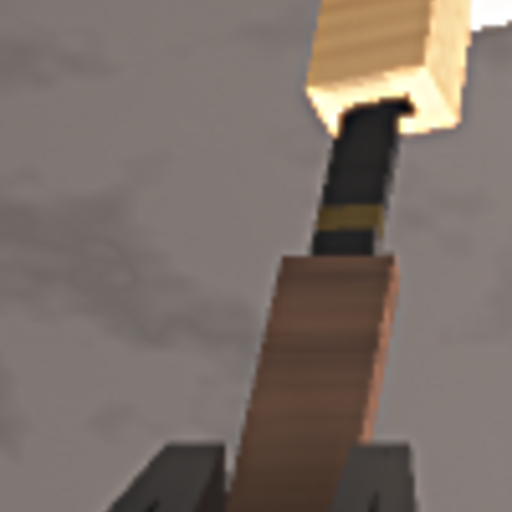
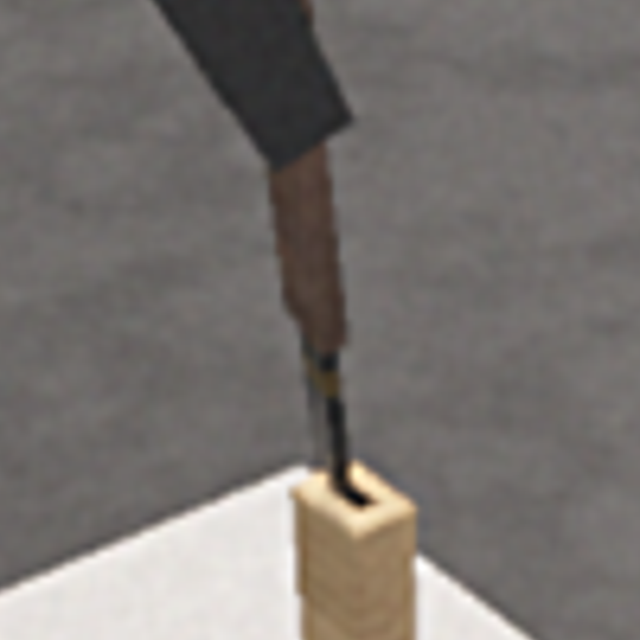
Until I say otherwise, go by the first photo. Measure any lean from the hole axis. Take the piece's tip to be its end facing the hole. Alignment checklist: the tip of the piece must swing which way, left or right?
left
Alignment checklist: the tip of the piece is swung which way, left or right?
right
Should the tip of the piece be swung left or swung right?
It should be swung left.
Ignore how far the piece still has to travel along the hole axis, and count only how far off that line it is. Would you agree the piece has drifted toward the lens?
Yes
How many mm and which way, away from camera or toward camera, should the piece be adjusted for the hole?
1.3 mm away from the camera.
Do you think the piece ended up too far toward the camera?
Yes
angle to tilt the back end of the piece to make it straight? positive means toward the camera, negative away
-3.2°
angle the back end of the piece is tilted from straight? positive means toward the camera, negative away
+3.2°
